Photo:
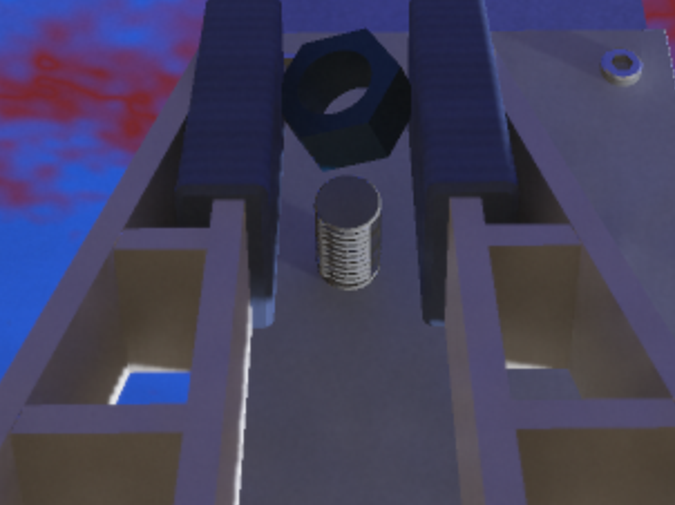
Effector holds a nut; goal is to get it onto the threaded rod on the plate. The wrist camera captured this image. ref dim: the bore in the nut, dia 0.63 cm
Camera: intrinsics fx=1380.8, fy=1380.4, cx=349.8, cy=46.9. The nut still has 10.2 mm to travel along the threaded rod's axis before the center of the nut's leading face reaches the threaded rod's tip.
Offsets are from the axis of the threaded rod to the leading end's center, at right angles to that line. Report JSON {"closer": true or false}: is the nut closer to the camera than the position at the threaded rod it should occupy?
{"closer": false}

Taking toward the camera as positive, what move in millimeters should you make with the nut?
1.4 mm

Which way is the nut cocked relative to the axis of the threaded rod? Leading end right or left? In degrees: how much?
Right, 20.0 deg

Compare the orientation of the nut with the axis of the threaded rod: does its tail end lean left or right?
Left

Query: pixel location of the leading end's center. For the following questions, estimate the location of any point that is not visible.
[356, 118]

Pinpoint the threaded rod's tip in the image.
[347, 201]

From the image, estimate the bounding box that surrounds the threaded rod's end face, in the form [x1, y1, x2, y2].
[314, 174, 380, 230]

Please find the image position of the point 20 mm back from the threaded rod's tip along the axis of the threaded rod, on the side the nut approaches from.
[346, 57]

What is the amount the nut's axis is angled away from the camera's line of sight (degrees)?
41.9 deg

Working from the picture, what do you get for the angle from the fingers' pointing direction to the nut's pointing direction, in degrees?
73.5 deg

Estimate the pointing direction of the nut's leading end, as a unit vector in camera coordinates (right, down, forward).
[0.35, 0.61, 0.71]
